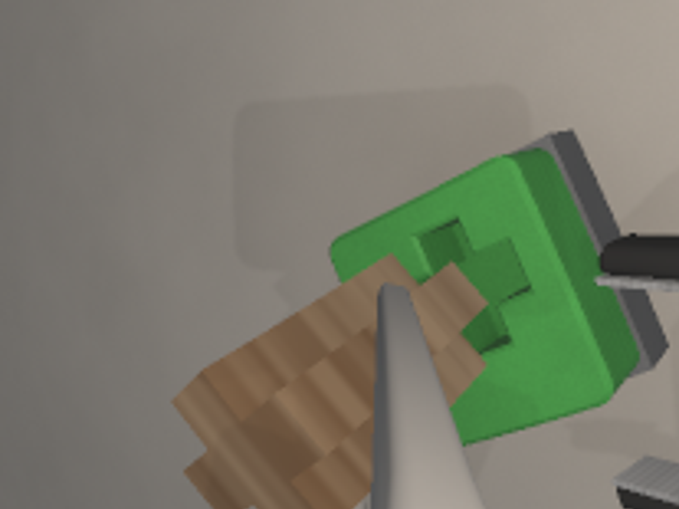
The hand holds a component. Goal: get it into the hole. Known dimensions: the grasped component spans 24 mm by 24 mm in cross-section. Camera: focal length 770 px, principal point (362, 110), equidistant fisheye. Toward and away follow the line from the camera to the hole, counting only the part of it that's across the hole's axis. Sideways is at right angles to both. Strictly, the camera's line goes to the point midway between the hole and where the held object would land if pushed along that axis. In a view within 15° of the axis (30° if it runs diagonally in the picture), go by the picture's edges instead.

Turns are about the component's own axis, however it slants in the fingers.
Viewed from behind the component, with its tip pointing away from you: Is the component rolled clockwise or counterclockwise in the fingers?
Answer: clockwise
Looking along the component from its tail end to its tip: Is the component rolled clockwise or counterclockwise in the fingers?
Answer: clockwise
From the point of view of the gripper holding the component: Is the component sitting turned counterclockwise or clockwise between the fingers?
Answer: clockwise
